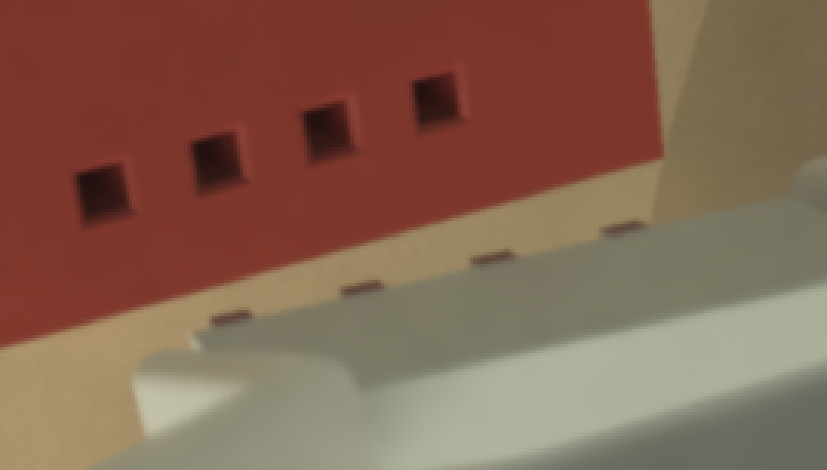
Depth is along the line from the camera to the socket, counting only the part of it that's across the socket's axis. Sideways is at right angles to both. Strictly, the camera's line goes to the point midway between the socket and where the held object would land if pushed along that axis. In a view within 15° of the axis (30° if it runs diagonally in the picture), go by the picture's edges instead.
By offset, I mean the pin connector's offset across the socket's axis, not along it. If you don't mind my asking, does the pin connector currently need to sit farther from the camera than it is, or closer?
closer
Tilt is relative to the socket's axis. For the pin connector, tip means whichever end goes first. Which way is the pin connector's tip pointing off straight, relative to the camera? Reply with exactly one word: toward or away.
away
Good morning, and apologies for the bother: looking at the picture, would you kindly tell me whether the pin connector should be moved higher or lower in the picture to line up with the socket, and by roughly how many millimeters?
Higher, by 4.1 mm
